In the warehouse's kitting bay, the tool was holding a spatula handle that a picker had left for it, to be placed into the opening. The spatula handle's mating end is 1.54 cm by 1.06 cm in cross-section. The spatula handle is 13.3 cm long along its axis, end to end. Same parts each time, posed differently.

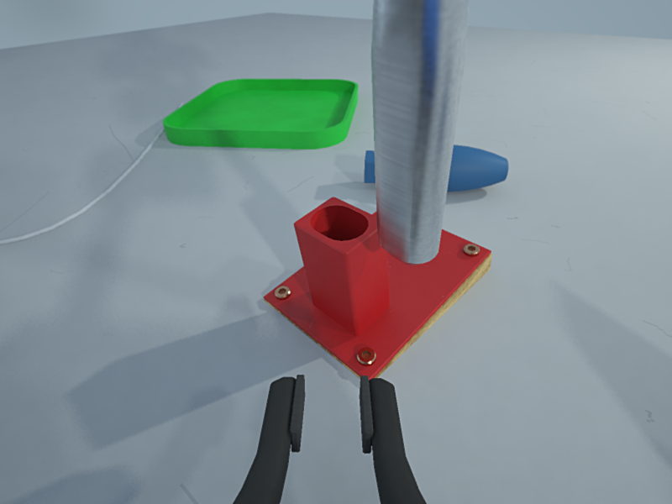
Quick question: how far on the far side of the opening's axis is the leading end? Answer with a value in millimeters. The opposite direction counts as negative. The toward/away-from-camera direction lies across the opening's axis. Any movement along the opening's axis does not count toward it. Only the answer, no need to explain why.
-17.2
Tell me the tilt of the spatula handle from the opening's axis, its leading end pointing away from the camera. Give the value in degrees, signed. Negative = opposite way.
5
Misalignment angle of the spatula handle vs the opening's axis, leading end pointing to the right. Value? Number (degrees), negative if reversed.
-1

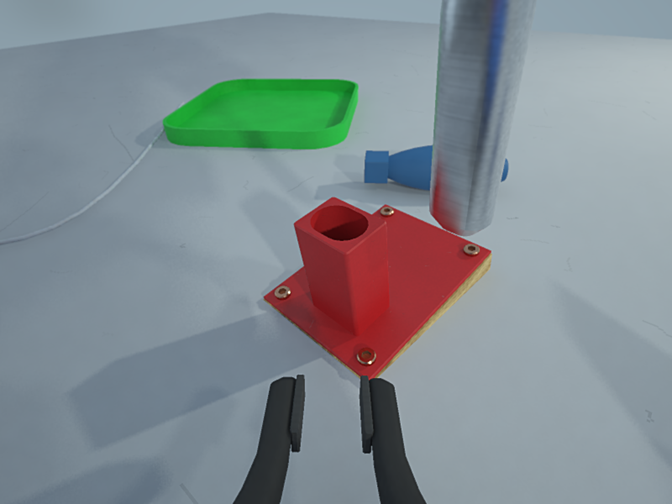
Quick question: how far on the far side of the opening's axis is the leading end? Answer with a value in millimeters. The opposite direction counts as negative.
-9.3
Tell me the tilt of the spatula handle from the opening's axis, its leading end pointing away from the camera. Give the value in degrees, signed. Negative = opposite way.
0
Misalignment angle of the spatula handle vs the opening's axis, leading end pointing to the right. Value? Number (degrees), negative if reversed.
0
